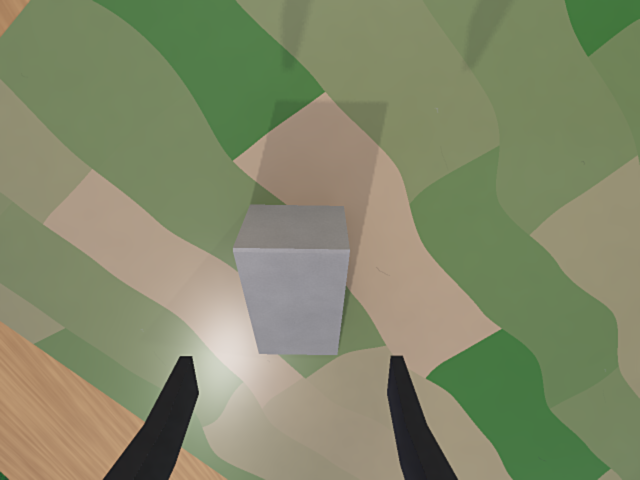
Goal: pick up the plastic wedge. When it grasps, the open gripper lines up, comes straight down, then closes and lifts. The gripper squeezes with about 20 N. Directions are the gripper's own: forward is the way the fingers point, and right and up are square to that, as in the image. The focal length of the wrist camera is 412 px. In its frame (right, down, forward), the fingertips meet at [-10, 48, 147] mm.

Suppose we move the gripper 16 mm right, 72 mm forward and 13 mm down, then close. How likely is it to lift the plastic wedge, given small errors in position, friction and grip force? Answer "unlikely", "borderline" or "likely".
unlikely

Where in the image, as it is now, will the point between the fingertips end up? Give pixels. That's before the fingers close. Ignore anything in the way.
[330, 291]
